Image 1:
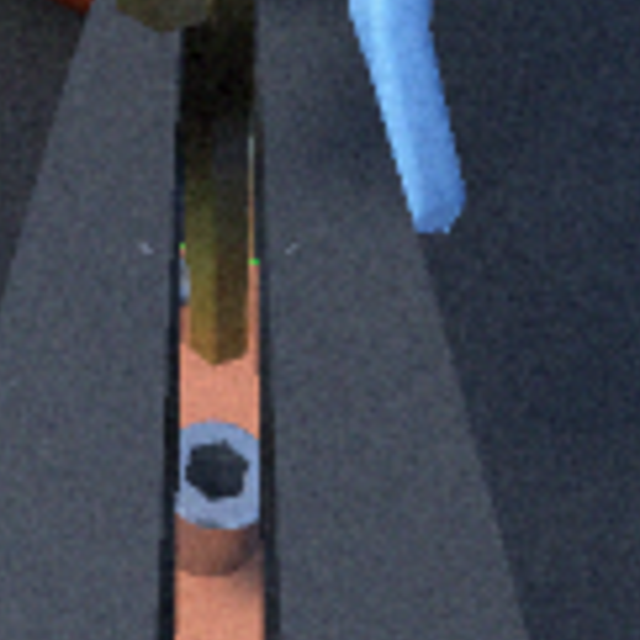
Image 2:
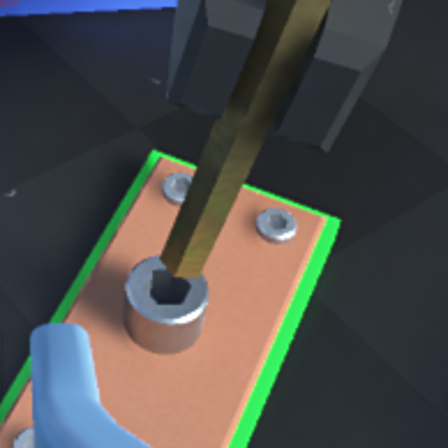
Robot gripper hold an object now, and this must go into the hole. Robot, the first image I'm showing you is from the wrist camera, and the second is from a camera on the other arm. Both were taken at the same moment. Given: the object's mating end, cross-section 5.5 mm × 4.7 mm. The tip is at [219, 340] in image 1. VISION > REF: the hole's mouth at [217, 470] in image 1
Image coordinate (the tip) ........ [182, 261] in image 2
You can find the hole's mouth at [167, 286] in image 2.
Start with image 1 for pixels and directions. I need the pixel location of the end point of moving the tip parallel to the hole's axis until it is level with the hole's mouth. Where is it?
[199, 425]

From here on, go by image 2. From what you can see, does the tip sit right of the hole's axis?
yes

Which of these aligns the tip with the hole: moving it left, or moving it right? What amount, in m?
left, 0.0012 m

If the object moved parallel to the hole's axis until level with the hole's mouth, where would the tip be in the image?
[173, 317]

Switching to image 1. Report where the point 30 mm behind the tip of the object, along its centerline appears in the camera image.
[220, 75]

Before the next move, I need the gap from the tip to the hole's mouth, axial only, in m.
0.0116 m

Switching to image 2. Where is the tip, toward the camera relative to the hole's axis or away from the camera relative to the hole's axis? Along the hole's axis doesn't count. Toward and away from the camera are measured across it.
toward

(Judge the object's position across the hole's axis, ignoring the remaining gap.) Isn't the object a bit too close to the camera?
Yes

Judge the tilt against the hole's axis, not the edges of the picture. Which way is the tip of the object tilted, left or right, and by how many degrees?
Left, 8.5 degrees

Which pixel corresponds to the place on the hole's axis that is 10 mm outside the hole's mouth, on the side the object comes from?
[175, 237]

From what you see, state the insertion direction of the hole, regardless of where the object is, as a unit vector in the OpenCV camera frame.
[0.04, 0.67, 0.74]

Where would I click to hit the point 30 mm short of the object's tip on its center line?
[264, 76]

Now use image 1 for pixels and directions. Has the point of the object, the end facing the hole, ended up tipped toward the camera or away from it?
Away from it

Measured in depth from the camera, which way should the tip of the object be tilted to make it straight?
Toward the camera

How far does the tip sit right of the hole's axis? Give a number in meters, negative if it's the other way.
-0.0024

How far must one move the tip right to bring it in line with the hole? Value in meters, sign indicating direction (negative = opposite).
+0.0024
